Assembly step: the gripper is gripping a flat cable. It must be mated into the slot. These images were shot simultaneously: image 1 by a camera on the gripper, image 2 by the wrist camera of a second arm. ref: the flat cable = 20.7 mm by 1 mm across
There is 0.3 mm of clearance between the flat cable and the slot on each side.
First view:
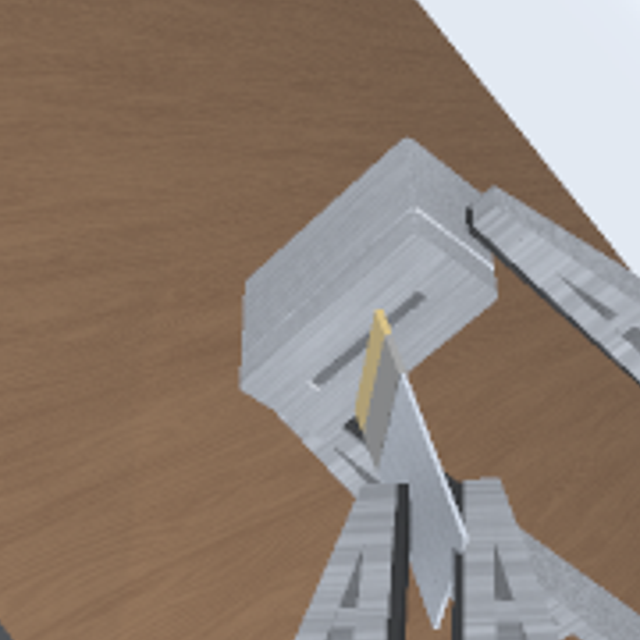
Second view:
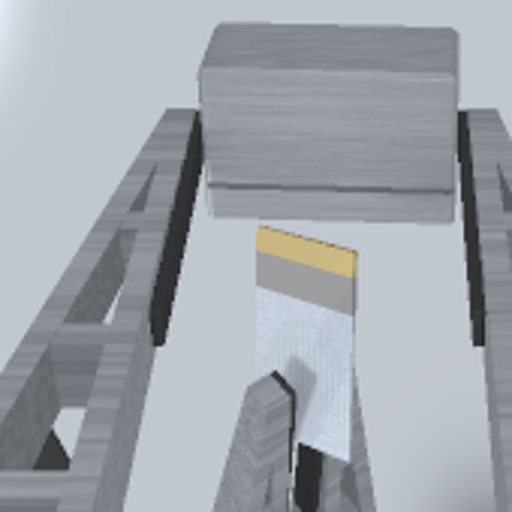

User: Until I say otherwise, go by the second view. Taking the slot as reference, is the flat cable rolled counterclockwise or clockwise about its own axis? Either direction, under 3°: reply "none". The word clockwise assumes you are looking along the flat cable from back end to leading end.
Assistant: counterclockwise
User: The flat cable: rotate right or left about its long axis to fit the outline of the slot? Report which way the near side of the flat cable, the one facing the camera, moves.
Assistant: right
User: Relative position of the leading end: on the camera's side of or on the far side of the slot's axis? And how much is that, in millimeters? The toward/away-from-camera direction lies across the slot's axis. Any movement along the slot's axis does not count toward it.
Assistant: 6 mm to the far side
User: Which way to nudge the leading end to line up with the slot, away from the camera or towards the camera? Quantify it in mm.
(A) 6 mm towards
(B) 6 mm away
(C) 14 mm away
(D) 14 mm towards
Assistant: A
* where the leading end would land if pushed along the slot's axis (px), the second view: (303, 170)
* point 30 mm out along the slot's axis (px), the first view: (374, 500)
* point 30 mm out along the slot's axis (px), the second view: (338, 348)
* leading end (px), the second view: (305, 238)
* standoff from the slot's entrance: 13 mm
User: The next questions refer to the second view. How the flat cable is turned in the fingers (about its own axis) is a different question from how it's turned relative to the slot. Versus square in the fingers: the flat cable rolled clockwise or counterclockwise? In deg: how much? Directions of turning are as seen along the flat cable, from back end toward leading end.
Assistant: 13° clockwise
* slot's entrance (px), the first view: (367, 342)
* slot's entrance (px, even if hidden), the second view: (334, 190)
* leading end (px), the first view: (367, 361)
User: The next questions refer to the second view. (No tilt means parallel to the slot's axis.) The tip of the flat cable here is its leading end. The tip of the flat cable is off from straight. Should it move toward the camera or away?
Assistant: toward
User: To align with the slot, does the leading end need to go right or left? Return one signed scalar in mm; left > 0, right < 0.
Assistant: -5
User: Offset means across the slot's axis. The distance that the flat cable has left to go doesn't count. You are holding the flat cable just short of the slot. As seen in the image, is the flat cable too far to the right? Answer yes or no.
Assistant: No
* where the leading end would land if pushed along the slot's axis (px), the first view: (365, 299)
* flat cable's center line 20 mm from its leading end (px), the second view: (302, 360)
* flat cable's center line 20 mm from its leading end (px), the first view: (415, 490)
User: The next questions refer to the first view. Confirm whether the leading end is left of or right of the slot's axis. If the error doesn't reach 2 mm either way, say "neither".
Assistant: neither
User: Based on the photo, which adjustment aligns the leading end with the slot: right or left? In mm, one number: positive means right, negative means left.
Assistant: 0
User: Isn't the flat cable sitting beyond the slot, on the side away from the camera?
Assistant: No
